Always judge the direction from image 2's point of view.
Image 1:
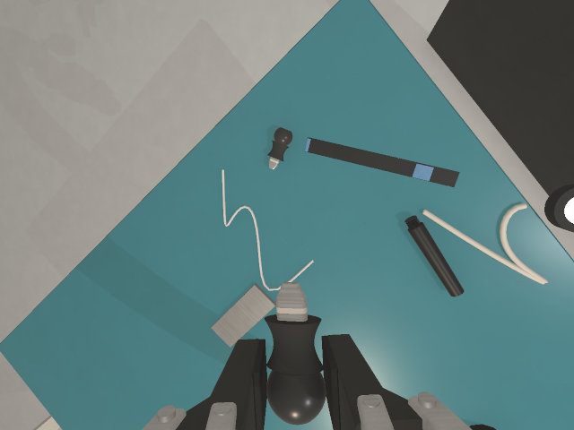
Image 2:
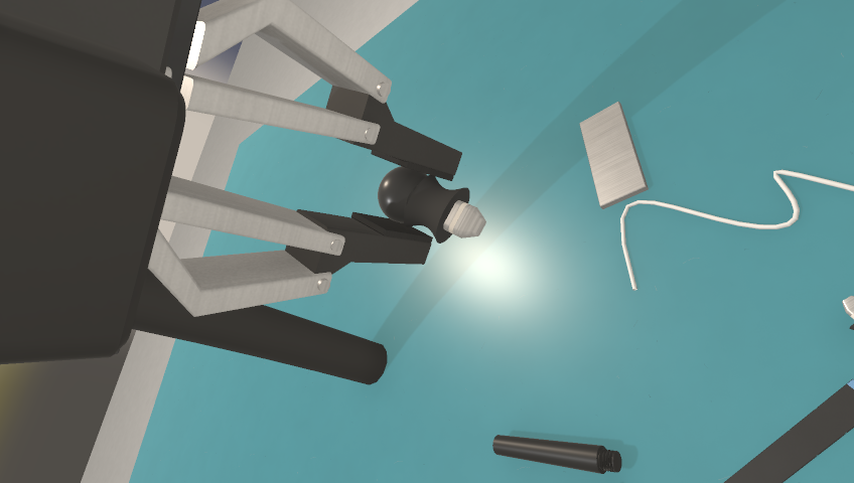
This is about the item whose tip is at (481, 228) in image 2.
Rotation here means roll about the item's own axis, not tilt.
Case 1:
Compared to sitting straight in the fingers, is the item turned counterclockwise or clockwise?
Clockwise
